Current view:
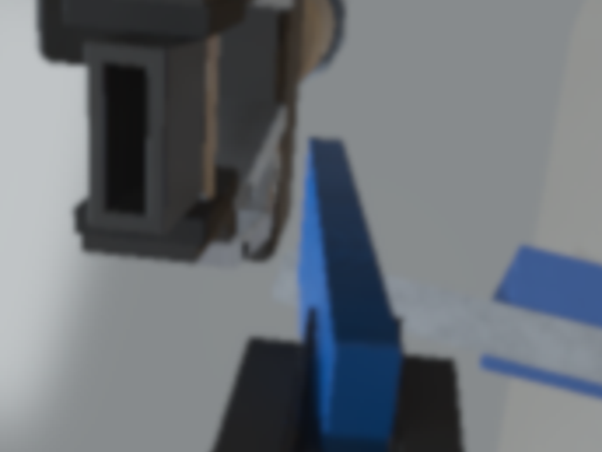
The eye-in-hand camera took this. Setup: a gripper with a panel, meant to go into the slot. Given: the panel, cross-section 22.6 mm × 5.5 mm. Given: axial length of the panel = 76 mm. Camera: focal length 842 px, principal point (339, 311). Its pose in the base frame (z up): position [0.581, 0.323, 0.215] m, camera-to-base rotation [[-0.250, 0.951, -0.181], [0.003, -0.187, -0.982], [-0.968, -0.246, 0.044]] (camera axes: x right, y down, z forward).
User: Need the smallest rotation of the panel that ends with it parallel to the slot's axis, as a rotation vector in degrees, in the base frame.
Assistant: [6, -4, 1]

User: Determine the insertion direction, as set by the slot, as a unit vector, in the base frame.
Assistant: [-0.52, -0.85, 0.07]

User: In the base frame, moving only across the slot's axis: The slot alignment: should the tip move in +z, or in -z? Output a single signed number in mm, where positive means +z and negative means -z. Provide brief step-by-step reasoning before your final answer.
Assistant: Move right ≈ -31.6 mm, along [-0.22, 0.05, -0.97]
Move down in the image ≈ -10.1 mm, along [0.83, -0.52, -0.21]
z: -31.6 × -0.97 + -10.1 × -0.21 = 32.8 mm
Answer: 32.8

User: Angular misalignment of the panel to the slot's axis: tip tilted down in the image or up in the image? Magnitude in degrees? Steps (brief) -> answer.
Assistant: Tip at (319, 206)
50 mm back along its center line: (336, 335)
If it were straight, that would be at (283, 314)
The difference has a component of 21.2 px down in the image
At about 8.56 px/mm, that's 21.2 / 8.56 = 2.5 mm
Its tail end leans asin(2.5 / 50) = 3° that way, so its tip points up in the image
Answer: 3 deg up

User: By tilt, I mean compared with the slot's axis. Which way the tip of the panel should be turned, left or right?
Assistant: It should be turned to the right.

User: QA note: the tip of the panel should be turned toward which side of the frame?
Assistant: Right

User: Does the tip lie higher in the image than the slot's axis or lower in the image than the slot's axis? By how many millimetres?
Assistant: 10.1 mm lower

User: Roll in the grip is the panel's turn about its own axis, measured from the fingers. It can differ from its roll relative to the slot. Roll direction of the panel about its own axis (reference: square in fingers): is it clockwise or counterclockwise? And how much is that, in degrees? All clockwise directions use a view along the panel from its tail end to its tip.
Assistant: 0 deg

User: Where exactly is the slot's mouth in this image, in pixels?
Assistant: (125, 141)

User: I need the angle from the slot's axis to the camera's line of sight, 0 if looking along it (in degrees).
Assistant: 19

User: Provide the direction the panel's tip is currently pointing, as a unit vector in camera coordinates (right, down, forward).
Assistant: [-0.06, -0.40, 0.92]

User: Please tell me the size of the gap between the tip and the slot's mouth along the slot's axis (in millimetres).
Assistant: 0.9
